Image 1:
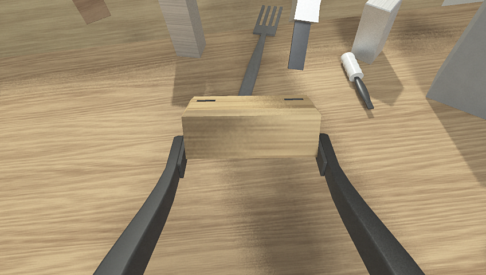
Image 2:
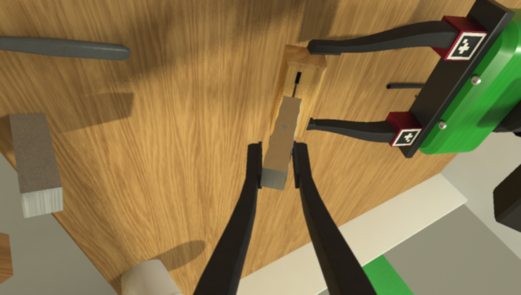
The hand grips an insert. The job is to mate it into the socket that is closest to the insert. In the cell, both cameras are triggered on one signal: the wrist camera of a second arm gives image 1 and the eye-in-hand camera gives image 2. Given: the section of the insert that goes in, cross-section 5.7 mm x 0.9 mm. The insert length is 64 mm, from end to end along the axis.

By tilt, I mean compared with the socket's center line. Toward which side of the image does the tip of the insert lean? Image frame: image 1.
Left
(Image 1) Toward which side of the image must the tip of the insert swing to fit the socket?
Right
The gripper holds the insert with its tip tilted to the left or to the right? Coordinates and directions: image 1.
The tip is tilted to the left.
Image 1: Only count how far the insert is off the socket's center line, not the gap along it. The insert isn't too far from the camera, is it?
Yes, it is.
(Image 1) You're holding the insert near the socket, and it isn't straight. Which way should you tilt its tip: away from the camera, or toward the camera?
away
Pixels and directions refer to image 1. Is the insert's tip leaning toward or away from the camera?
It's leaning toward the camera.
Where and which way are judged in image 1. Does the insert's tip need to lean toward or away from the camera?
It needs to lean away from the camera.
